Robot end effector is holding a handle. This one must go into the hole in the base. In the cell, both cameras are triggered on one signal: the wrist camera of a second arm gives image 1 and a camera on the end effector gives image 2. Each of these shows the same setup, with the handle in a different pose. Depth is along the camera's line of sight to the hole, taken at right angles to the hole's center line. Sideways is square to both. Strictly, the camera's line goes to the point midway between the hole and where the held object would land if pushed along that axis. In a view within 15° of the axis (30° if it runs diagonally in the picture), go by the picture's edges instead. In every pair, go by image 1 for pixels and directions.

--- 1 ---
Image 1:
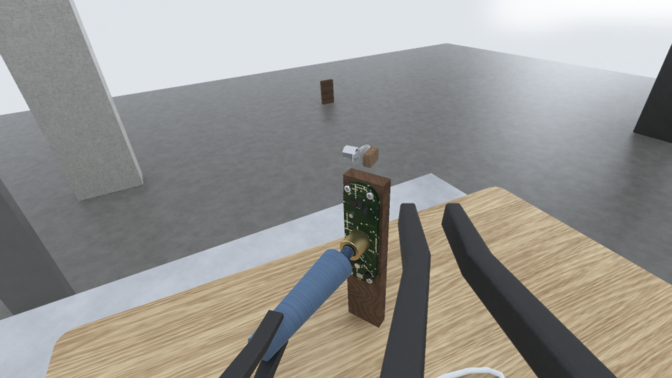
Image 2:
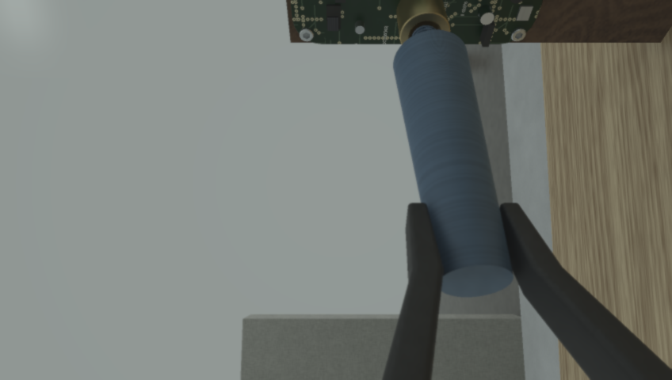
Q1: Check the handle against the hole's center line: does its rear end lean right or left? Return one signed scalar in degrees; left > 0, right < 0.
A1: 0.1

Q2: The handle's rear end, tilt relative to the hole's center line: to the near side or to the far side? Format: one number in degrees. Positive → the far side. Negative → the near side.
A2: 0.0
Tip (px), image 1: [348, 250]
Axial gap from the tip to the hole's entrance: 0.2 mm

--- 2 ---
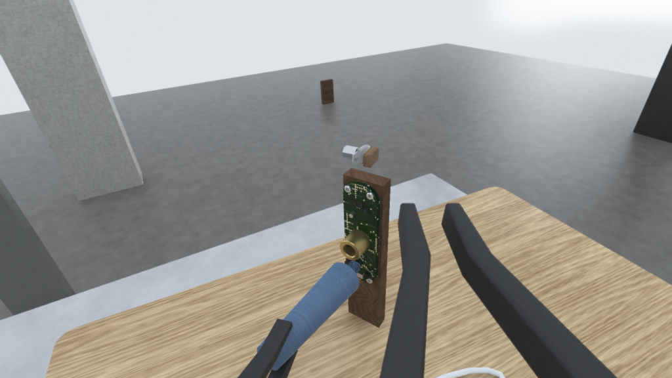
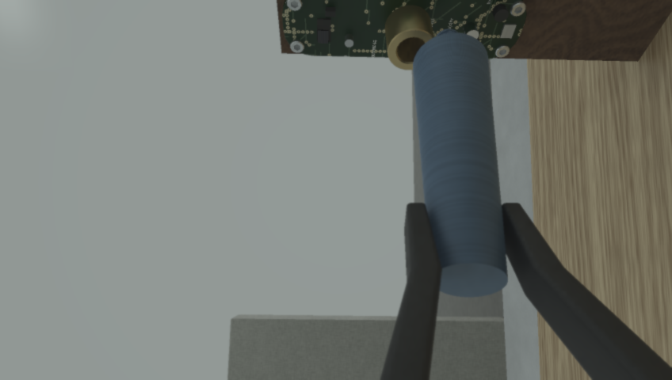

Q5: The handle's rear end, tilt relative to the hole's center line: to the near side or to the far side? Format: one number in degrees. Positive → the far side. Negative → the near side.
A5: -5.4

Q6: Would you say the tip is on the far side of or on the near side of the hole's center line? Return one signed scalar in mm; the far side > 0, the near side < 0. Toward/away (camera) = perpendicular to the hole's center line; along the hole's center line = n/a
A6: 8.2
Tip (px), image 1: [355, 265]
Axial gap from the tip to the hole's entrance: 0.6 mm

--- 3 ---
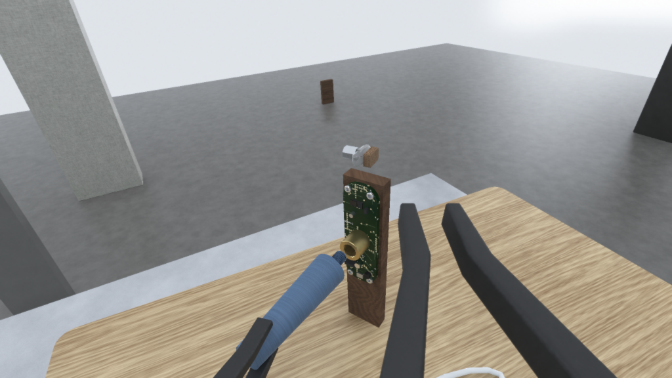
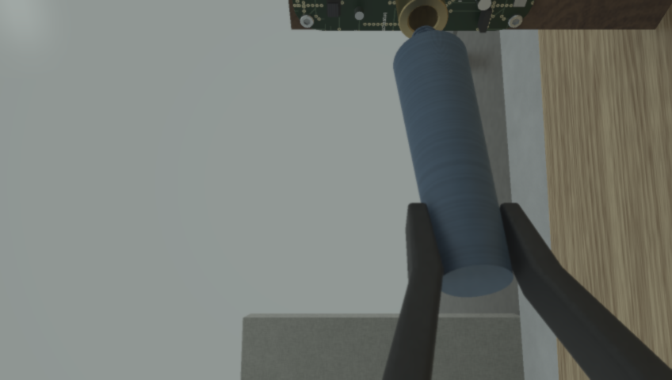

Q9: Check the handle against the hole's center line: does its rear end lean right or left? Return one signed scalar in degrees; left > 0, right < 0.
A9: 0.0

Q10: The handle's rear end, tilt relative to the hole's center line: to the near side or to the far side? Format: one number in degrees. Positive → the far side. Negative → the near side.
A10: 0.0

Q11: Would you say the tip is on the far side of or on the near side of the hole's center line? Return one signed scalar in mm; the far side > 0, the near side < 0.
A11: 1.2
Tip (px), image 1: [341, 255]
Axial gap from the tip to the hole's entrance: 7.5 mm

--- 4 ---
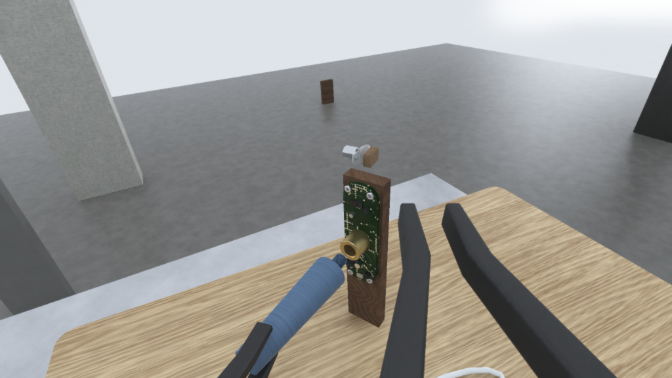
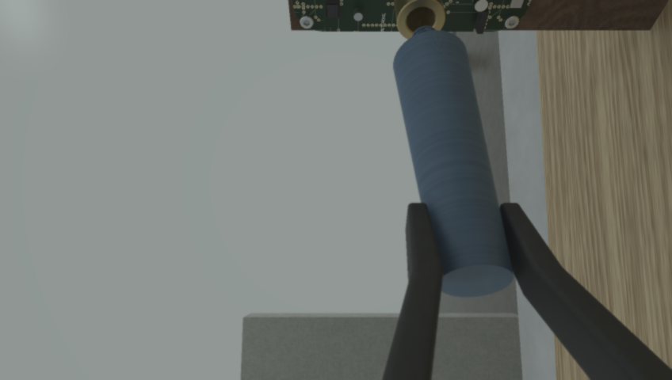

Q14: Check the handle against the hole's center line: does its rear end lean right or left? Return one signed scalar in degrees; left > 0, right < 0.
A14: 0.0

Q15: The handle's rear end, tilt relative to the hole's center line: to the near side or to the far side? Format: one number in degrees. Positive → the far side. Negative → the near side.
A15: 0.0

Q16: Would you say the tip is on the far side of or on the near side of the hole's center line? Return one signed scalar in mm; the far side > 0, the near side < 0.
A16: 0.5
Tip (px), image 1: [341, 258]
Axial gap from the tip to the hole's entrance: 9.8 mm

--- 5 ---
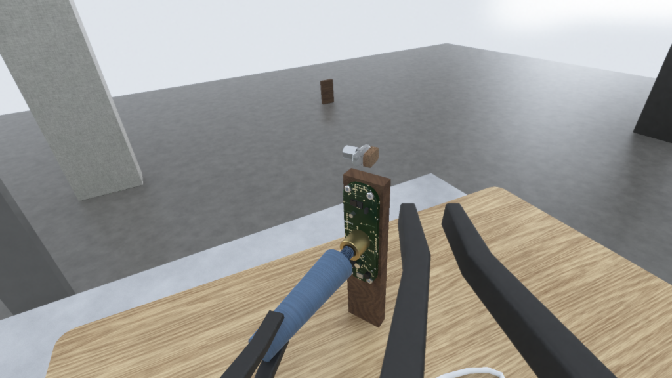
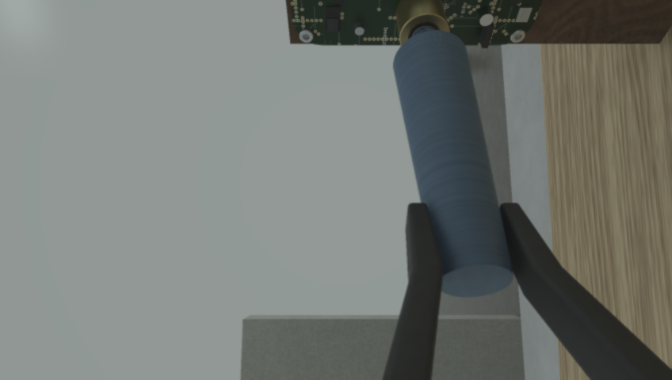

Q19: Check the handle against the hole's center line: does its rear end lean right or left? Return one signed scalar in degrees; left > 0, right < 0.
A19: 0.0

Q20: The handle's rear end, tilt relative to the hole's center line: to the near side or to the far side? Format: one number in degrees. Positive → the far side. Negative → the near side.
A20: 0.0

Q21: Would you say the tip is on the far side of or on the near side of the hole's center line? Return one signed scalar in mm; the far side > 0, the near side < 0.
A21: 0.0
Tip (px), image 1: [349, 251]
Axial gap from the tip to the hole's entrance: 0.2 mm
